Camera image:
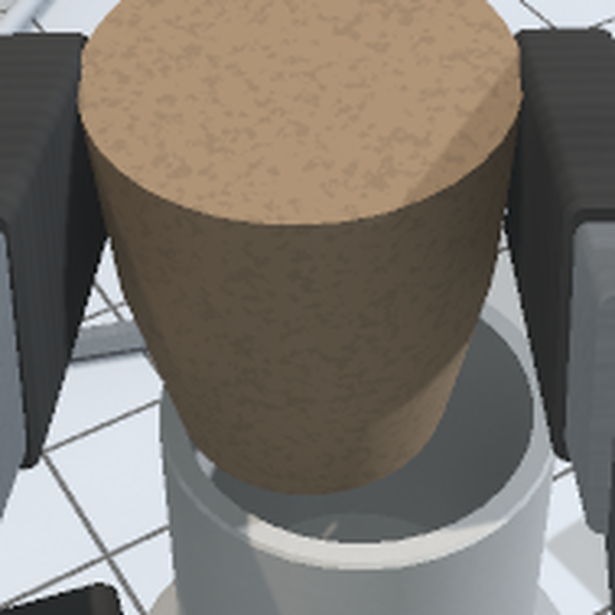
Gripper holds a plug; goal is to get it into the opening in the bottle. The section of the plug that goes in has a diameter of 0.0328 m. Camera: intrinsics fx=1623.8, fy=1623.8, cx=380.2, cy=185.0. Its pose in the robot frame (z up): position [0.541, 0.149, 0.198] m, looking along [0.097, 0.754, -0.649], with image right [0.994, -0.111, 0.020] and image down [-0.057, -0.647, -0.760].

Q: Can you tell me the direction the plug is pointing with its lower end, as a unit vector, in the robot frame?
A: [0.02, 0.04, -1.00]
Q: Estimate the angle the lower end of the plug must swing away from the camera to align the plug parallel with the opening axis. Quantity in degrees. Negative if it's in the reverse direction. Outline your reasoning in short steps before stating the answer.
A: Lower end at (312, 384)
30 mm back along its center line: (303, 145)
If it were straight, that would be at (309, 134)
The difference has a component of 10.7 px nearer to the camera
At about 7.71 px/mm, that's 10.7 / 7.71 = 1.4 mm
Its tail end leans asin(1.4 / 30) = 3° that way, so its lower end points further from the camera
So: -3
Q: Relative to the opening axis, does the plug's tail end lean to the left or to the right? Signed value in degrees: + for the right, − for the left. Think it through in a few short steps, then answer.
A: Lower end at (312, 384)
30 mm back along its center line: (303, 145)
If it were straight, that would be at (309, 134)
The difference has a component of 5.7 px to the left
At about 12.28 px/mm, that's 5.7 / 12.28 = 0.5 mm
Its tail end leans asin(0.5 / 30) = 1° that way, so its lower end points to the right
So: -1
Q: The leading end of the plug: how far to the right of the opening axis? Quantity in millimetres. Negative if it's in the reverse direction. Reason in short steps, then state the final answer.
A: Lower end at (312, 384), opening at (359, 401)
Gap along the axis ≈ 2.5 mm
Pushed straight in, it lands at (312, 401)
Its miss has a component of 47.5 px to the left
Scale that way ≈ 10.55 px/mm
Offset = 47.5 / 10.55 = 4.5 mm
So: -4.5
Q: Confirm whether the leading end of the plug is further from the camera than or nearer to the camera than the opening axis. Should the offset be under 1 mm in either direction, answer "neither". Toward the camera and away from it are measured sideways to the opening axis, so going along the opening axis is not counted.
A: neither
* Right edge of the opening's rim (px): (533, 401)
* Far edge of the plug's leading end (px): (313, 286)
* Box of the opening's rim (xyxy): [185, 281, 534, 542]
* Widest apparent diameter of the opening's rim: 349 px
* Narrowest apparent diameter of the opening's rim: 261 px
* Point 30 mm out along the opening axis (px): (364, 157)
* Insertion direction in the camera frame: [-0.02, 0.76, 0.65]
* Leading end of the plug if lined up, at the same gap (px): (360, 383)
